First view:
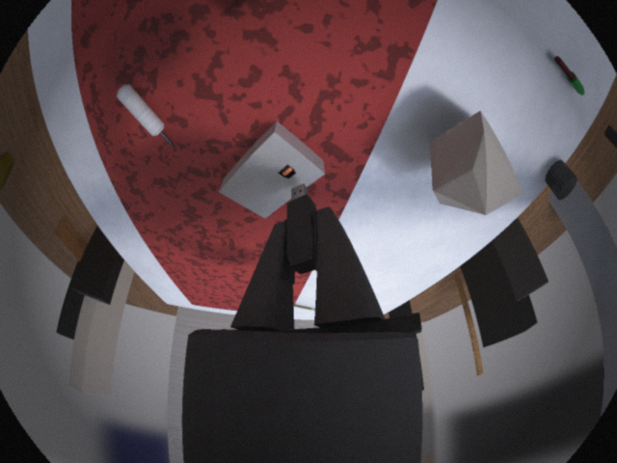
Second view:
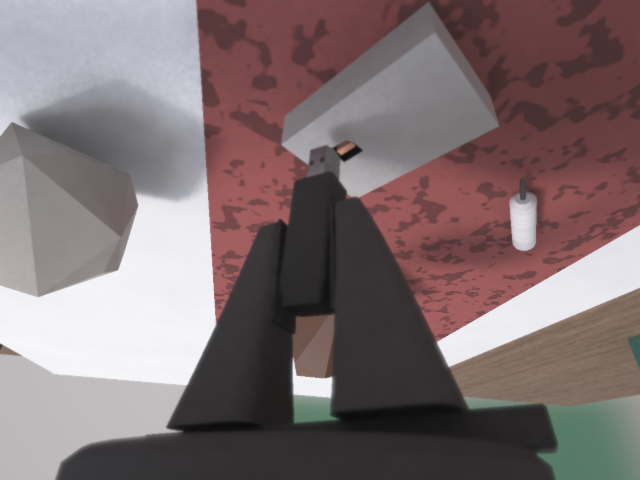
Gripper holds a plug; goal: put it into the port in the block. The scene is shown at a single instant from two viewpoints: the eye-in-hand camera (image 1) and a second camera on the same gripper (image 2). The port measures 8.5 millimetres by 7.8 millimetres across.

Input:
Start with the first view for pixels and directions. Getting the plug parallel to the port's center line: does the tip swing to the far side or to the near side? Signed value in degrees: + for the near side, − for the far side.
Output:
3
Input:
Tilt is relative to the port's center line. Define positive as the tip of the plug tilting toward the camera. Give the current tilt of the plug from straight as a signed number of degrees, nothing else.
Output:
-3
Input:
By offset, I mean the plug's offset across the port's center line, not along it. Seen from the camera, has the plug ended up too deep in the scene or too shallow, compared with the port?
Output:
Too deep
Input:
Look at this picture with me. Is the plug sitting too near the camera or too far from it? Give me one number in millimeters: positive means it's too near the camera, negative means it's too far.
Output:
-5.9 mm
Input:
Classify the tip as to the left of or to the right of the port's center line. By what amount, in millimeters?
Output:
7.6 mm right
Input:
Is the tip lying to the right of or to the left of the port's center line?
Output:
right
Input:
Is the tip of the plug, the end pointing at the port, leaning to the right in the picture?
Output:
No
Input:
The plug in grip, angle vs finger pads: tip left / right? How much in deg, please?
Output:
6° left
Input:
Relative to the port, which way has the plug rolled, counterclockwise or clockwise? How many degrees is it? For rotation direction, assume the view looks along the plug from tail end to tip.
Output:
16° clockwise
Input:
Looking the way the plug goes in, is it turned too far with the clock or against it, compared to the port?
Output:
With it
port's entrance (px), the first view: (287, 172)
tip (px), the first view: (300, 189)
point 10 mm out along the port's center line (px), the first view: (286, 183)
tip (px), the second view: (323, 154)
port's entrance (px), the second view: (346, 150)
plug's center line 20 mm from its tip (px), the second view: (318, 208)
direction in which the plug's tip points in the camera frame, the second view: [0.08, -0.88, 0.48]
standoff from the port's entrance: 8.3 mm
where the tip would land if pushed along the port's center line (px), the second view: (324, 135)
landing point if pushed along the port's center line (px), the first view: (300, 180)
